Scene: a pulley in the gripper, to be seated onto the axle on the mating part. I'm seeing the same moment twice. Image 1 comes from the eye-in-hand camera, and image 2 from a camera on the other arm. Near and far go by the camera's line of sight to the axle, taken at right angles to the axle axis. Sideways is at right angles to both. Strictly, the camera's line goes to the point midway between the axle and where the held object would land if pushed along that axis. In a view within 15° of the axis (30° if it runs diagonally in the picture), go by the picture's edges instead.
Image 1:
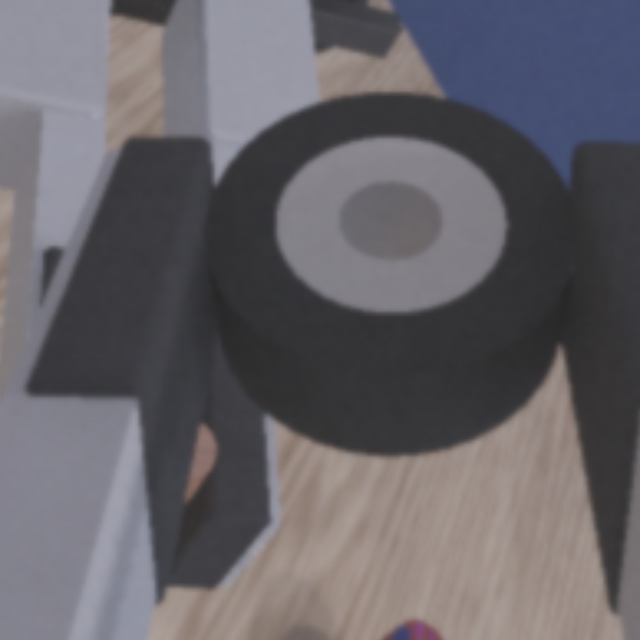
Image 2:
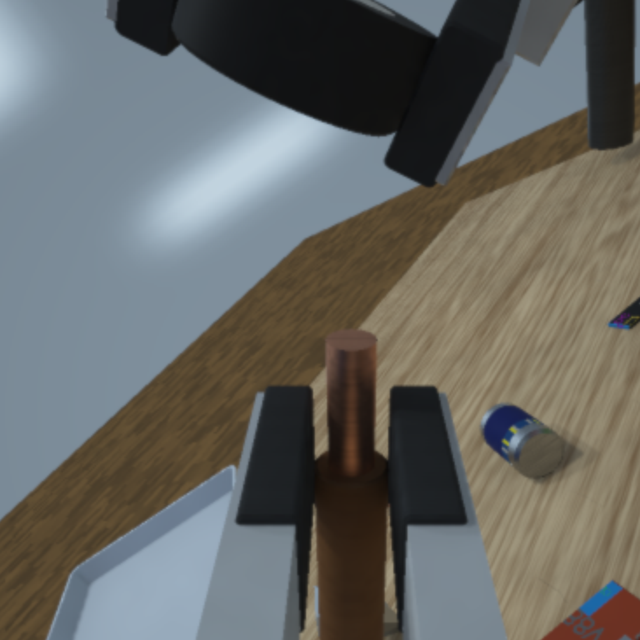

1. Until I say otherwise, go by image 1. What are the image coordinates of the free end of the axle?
(181, 446)

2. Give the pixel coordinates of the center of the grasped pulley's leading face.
(389, 309)

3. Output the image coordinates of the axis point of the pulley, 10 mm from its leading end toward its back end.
(390, 246)

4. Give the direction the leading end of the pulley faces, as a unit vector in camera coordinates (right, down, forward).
[0.01, 0.70, 0.72]

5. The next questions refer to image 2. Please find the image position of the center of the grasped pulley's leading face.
(288, 83)

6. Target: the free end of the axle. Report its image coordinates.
(351, 339)

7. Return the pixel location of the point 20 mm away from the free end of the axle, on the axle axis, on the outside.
(351, 219)

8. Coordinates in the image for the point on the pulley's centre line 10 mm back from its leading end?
(314, 9)

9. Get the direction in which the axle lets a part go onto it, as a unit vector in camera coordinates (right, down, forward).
[0.00, 0.86, 0.50]

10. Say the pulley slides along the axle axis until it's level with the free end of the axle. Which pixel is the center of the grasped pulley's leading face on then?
(298, 329)

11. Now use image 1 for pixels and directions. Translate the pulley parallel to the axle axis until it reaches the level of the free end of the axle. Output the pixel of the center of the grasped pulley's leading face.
(256, 486)

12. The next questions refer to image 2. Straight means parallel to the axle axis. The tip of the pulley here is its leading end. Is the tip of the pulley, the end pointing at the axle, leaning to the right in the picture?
No

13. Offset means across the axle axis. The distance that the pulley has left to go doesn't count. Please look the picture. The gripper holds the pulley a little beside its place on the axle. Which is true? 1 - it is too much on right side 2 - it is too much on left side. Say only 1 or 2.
2

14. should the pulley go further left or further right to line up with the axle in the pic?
further right

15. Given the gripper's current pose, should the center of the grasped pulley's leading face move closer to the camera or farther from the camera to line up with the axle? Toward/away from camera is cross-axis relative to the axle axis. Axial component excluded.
Closer

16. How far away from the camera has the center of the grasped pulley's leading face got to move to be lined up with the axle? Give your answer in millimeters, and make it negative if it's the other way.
-5

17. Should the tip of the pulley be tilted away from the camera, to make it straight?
No

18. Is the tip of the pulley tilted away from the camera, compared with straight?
Yes
